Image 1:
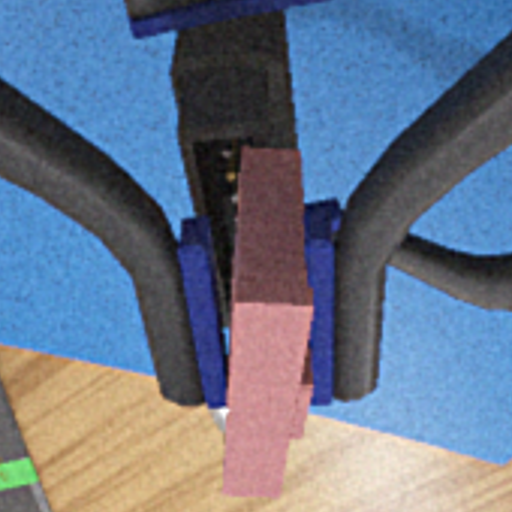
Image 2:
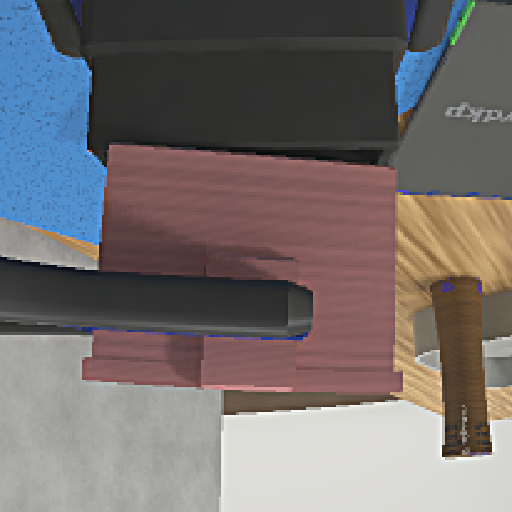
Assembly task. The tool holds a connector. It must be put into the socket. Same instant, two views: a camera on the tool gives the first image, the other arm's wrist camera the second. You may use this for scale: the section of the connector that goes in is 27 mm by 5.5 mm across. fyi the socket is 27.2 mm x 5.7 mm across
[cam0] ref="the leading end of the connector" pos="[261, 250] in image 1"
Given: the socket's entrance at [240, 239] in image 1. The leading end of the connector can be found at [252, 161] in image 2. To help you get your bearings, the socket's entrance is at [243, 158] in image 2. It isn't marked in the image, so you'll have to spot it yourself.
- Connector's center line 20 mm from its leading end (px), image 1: [260, 402]
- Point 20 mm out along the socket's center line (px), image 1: [232, 396]
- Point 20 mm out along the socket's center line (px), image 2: [244, 364]
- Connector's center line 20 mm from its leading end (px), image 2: [242, 374]
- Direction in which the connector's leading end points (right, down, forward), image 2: [0.04, -0.97, 0.24]
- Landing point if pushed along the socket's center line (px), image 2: [252, 152]
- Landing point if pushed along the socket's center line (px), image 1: [261, 244]
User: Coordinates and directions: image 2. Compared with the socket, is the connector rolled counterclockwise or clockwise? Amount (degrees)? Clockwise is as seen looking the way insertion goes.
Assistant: Clockwise, 10.1 deg
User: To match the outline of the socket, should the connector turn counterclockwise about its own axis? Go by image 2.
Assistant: Yes
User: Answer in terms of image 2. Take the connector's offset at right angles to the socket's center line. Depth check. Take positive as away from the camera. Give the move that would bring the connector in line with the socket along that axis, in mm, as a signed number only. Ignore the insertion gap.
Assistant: +2
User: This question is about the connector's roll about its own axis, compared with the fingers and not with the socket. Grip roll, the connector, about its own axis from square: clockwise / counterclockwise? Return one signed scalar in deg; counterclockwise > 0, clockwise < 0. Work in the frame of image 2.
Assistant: -7.6
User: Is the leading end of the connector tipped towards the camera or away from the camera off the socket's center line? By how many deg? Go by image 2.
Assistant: Away, 1.3 deg
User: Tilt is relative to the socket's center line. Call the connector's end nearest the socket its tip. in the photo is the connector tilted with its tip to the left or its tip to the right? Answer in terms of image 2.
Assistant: right
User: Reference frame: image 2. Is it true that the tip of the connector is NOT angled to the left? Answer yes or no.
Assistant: yes
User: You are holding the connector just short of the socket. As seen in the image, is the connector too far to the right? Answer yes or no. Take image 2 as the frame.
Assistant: Yes
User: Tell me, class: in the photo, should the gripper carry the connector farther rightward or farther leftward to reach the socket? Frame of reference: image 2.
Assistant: It should carry it farther leftward.
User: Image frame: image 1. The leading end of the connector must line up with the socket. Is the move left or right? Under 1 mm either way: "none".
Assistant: Left
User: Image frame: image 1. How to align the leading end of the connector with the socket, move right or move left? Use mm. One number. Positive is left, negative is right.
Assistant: 2
